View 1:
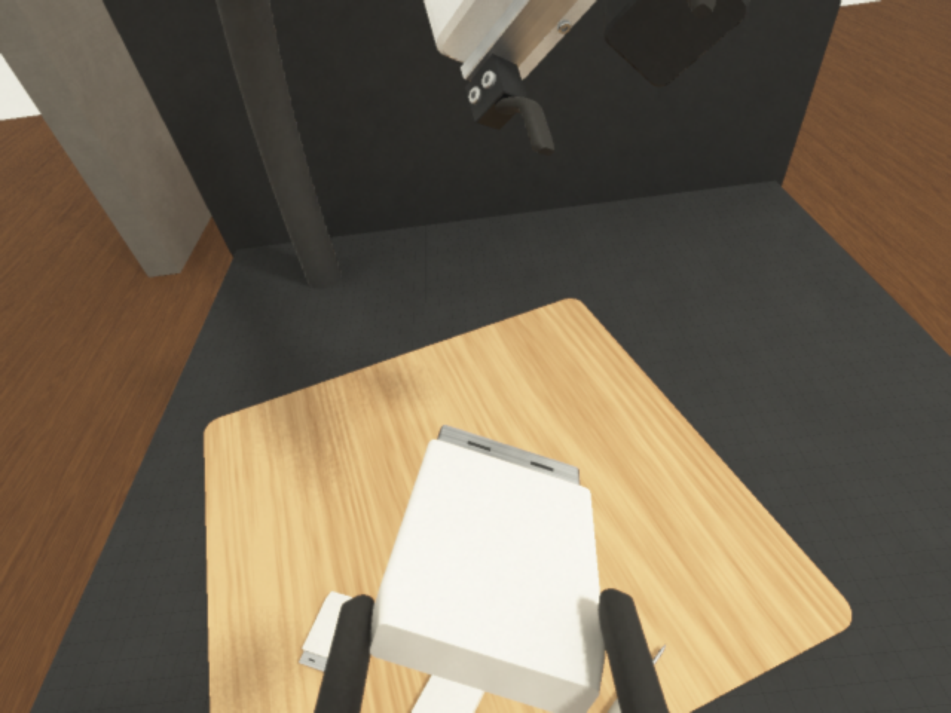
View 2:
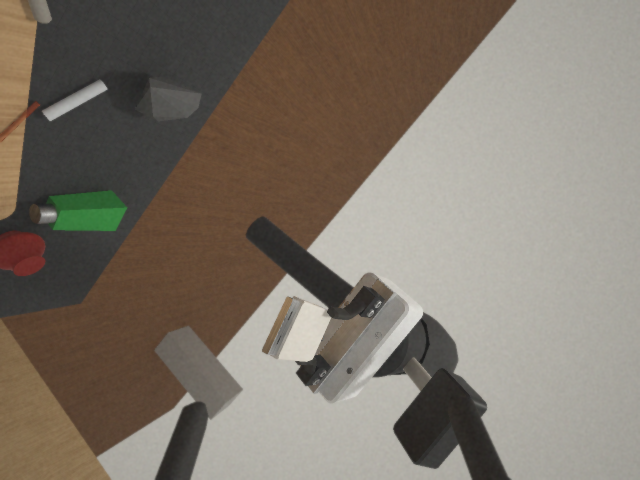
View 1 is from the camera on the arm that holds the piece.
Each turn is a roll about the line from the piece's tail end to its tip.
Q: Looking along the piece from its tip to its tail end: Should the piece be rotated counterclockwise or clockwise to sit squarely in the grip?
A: Clockwise

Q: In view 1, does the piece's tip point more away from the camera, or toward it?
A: Away
